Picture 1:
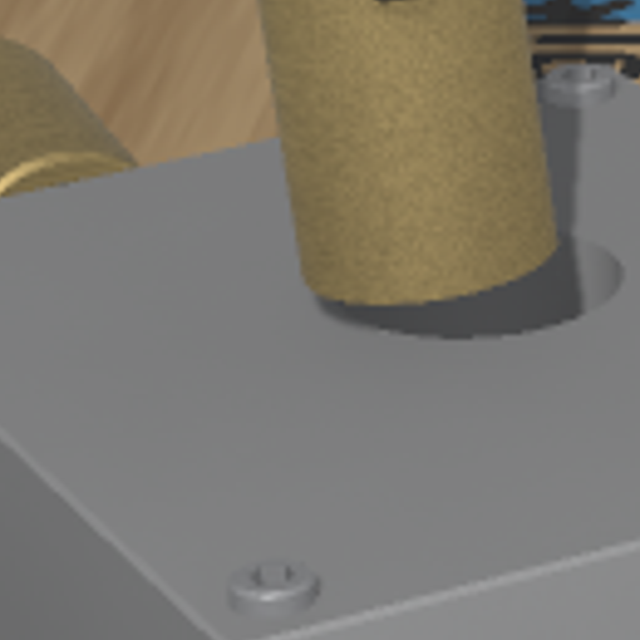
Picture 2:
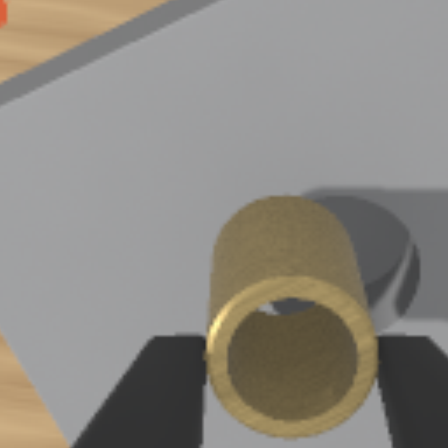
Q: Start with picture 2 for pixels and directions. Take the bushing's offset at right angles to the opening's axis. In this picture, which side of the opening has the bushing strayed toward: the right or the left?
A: It has strayed toward the left.
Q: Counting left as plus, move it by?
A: -7.7 mm
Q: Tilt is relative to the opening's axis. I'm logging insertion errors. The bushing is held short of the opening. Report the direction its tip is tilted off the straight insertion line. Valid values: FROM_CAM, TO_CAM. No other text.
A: FROM_CAM
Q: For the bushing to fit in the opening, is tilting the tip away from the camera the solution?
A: No
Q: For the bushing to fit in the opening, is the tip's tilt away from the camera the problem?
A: Yes
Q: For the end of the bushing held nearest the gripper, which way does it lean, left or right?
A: right
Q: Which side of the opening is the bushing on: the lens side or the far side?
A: the lens side
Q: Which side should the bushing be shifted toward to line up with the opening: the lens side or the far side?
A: the far side
